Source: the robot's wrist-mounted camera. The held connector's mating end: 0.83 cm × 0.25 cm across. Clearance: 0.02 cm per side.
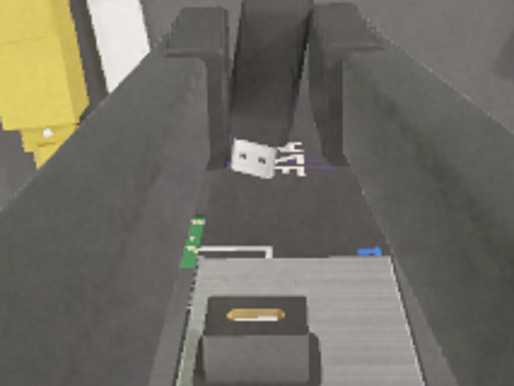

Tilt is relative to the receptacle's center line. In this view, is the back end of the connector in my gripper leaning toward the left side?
No

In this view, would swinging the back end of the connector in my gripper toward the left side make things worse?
No

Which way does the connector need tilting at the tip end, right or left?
Right

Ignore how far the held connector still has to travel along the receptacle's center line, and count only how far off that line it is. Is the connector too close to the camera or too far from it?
Too far

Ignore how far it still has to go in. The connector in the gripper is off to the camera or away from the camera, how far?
Away from the camera, 26 mm.

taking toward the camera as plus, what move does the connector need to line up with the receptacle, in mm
+26 mm

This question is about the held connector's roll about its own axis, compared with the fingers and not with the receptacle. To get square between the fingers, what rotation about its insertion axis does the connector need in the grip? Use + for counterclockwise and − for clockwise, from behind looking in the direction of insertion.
16°

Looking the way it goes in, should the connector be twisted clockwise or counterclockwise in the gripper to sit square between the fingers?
It should be twisted counterclockwise in the gripper.

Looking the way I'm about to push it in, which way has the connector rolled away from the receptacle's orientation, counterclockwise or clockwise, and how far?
Clockwise, 13°.

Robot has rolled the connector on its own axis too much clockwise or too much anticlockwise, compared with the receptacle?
clockwise
